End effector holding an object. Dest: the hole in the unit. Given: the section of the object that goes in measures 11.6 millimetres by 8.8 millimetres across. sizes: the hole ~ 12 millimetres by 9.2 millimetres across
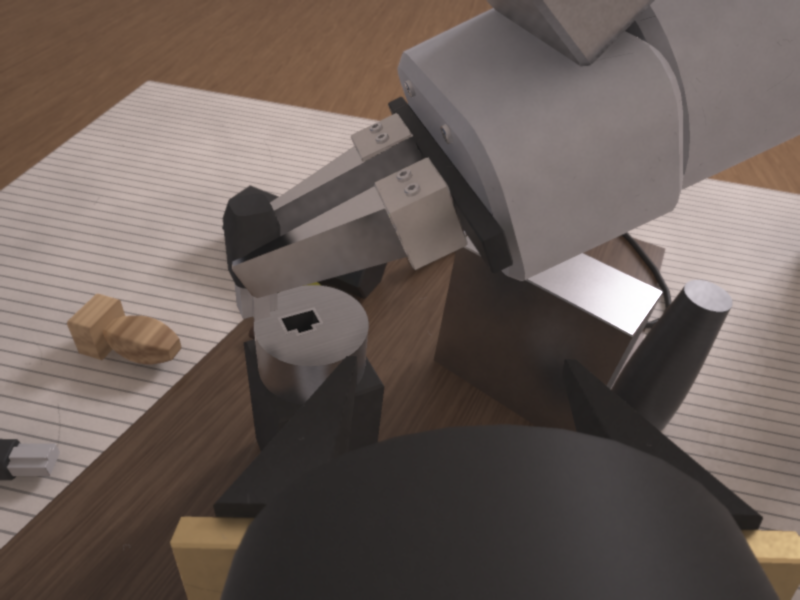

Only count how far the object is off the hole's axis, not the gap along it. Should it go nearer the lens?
No

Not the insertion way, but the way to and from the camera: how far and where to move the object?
5.2 mm farther from the camera

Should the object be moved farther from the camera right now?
Yes

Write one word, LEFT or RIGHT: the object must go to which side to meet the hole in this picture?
RIGHT
